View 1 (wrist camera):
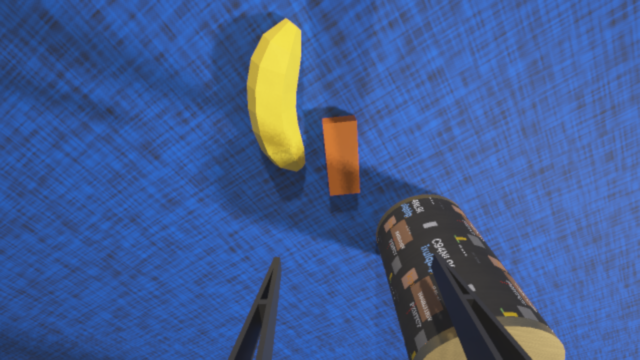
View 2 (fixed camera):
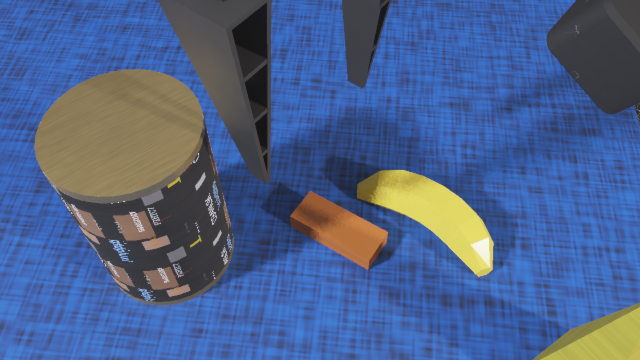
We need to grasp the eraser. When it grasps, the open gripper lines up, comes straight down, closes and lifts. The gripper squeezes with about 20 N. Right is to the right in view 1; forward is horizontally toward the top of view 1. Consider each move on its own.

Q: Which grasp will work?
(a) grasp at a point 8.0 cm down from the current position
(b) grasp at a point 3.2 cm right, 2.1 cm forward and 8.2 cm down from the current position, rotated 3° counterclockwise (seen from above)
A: (a)

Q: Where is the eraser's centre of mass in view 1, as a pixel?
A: (341, 157)

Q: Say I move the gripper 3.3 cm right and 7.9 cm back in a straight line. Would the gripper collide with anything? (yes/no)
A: yes
